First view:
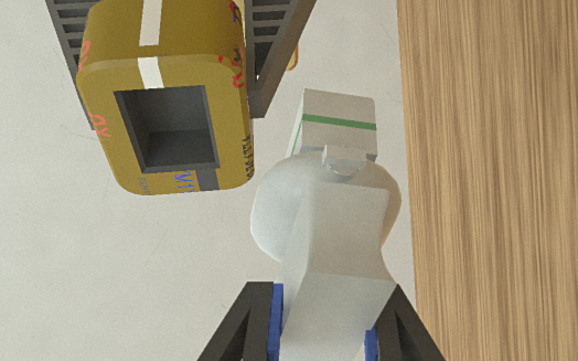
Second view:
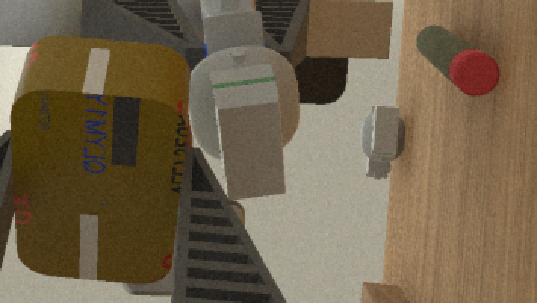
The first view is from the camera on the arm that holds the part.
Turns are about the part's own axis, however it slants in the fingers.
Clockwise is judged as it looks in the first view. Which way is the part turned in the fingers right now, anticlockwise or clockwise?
Clockwise

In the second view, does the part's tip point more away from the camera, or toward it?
Toward

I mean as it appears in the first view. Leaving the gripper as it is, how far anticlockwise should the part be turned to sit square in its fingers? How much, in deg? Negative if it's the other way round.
11
